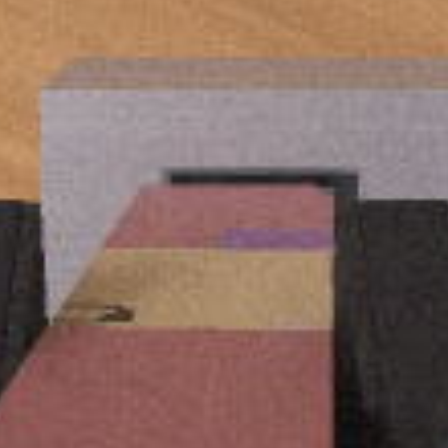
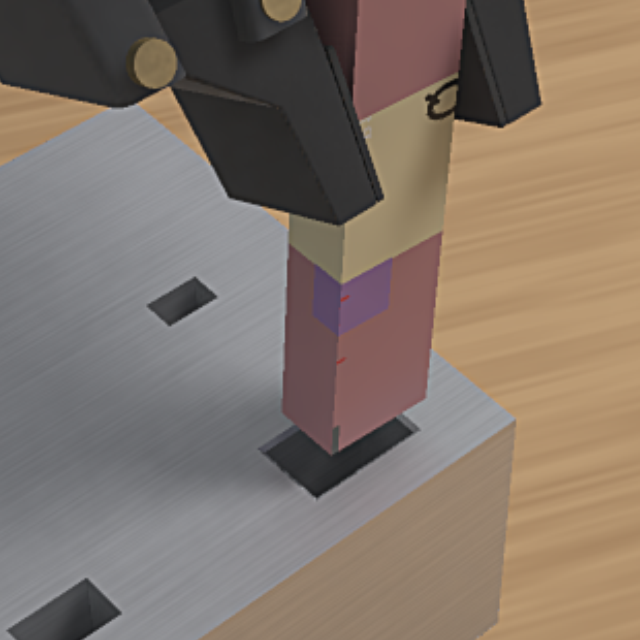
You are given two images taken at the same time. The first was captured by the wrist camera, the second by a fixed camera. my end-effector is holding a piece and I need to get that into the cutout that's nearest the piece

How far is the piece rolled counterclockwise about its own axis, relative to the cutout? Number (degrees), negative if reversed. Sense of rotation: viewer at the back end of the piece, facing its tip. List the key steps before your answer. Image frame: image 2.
Across its tip, its midline runs from [306, 433] to [401, 378]
Matched to the cutout, that would run from [306, 433] to [401, 378]
So it's rolled about 0°
So: 0
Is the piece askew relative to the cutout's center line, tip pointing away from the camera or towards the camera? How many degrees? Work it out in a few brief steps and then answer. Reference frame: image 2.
If it were straight, the piece would be seen about 41° from end-on
It's seen about 45° from end-on
Its back end leans 45 - 41 = 4° away from the camera, so its tip points towards the camera
So: Towards, 4°
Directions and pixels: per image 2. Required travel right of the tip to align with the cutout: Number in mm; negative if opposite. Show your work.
Tip at [354, 405], cutout at [339, 439]
Gap along the axis ≈ 4.5 mm
Pushed straight in, it lands at [354, 429]
Its miss has a component of 14.3 px right
Scale that way ≈ 8.29 px/mm
Offset = 14.3 / 8.29 = 1.7 mm
So: -1.7
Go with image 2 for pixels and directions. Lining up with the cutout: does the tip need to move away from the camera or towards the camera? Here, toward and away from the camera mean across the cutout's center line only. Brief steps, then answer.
Tip at [354, 405], cutout at [339, 439]
Gap along the axis ≈ 4.5 mm
Pushed straight in, it lands at [354, 429]
Its miss has a component of 9.5 px away from the camera
Scale that way ≈ 6.31 px/mm
Offset = 9.5 / 6.31 = 1.5 mm
So: Towards
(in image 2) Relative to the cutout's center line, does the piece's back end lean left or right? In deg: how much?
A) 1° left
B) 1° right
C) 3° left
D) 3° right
D
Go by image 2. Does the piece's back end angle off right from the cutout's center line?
Yes
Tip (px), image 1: [237, 240]
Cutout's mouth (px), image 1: [264, 232]
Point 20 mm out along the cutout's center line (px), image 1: [275, 276]
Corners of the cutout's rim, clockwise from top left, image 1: [169, 174], [359, 174], [358, 288], [169, 288]
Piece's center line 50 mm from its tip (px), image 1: [188, 413]
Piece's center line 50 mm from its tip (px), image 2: [377, 70]
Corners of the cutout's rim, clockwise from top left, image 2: [264, 449], [362, 385], [414, 429], [316, 495]
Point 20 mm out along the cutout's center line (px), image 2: [339, 327]
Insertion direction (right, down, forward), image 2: [-0.09, 0.64, 0.76]
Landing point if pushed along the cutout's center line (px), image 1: [236, 231]
